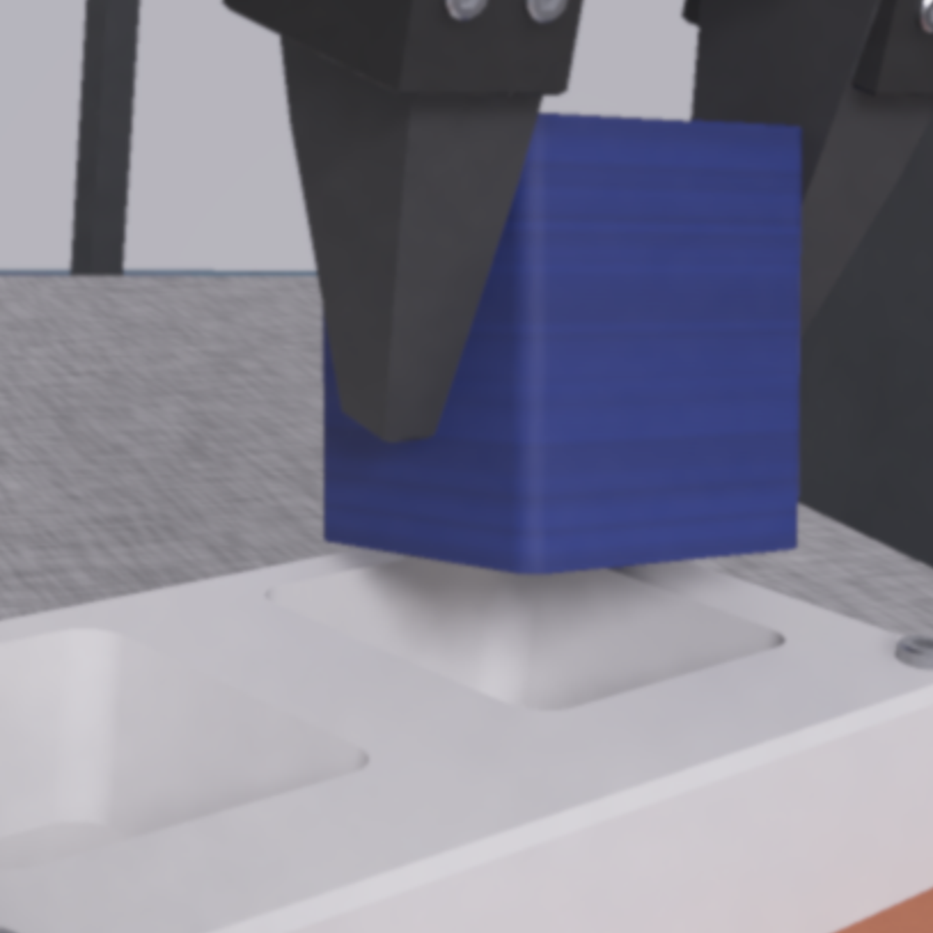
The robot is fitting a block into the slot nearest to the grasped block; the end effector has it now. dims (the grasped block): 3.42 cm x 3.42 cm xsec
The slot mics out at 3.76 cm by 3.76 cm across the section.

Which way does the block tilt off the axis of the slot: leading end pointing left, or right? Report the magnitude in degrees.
Right, 6 deg

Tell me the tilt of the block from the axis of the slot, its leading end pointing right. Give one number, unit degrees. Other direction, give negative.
6

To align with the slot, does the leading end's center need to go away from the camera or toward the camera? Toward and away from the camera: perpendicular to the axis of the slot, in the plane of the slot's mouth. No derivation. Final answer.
Toward

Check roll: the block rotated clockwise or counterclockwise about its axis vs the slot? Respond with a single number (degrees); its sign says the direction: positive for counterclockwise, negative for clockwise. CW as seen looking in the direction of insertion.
-10

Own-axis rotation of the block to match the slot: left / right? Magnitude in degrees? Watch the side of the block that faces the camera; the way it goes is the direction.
Right, 10 deg

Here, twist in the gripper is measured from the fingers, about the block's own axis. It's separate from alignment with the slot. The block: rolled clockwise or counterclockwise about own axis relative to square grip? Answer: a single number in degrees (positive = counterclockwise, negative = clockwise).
0

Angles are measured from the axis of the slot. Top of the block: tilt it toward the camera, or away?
Toward

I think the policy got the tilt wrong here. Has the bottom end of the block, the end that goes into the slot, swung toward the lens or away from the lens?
toward

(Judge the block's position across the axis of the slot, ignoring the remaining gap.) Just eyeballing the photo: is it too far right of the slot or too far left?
It's too far right.

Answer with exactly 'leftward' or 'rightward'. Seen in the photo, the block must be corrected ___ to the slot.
leftward
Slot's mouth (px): (526, 616)
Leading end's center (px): (557, 545)
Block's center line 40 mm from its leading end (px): (558, 132)
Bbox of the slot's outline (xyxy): [247, 535, 802, 717]
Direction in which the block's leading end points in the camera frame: [0.00, 1.00, 0.06]
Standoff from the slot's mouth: 5.3 mm
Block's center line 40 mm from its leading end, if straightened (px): (603, 136)
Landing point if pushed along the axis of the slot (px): (551, 597)
